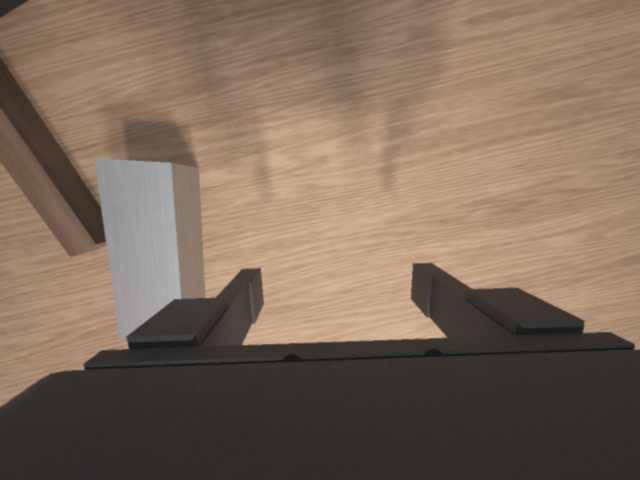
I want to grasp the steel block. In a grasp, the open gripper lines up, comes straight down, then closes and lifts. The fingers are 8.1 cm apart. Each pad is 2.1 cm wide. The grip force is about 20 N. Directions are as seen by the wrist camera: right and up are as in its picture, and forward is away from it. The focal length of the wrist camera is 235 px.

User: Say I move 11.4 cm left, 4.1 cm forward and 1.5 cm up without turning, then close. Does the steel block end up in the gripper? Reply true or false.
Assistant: true

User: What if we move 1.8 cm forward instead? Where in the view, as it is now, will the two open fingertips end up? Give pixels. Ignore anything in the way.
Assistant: (269, 280) and (400, 276)

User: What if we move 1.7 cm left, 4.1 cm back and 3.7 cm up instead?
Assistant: (188, 207) and (409, 200)
